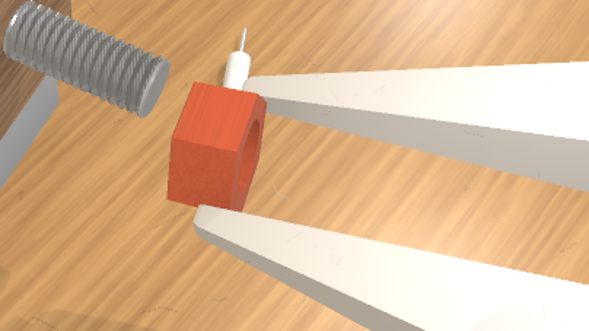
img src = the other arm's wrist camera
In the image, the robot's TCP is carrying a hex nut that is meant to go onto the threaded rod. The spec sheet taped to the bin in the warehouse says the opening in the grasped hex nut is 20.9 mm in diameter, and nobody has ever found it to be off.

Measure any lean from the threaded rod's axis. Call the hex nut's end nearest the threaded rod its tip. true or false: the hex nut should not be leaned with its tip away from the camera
true
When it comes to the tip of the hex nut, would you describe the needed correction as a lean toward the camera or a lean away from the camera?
Toward
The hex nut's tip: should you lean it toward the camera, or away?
toward
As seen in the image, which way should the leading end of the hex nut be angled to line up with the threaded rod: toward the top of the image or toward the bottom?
top
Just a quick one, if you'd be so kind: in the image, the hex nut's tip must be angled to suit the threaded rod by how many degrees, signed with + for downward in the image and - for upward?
-12°
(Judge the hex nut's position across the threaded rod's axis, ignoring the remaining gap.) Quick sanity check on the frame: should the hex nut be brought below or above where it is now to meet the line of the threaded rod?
Above
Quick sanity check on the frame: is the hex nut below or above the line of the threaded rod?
Below
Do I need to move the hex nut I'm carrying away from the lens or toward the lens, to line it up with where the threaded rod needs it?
I need to move it away from the lens.
